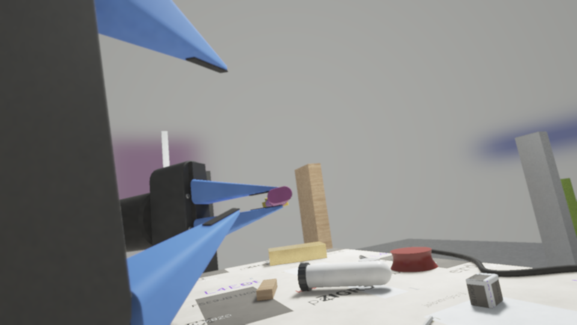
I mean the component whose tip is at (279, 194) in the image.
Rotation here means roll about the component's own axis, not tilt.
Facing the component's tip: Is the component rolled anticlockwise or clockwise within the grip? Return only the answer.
anticlockwise
